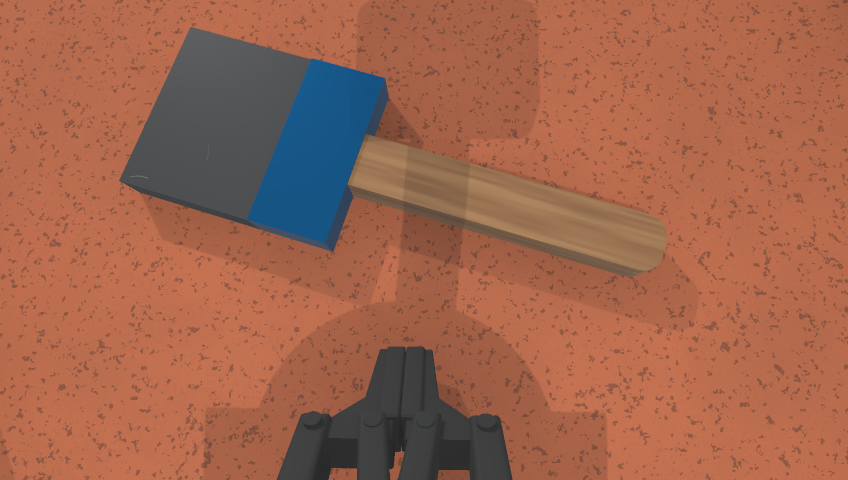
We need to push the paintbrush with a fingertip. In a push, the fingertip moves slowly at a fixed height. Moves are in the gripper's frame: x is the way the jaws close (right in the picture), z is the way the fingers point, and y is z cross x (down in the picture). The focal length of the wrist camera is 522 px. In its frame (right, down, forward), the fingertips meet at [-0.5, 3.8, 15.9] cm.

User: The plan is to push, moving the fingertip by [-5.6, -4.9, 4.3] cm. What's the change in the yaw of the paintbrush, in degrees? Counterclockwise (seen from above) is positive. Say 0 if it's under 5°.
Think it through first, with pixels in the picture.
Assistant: The push goes from [406, 363] to [243, 164].
In the picture, it goes mostly up.
The center of mass is at [342, 160].
The push's line passes left of the center of mass.
Pushing up, left of the center of mass, turns it clockwise.
Answer: -21
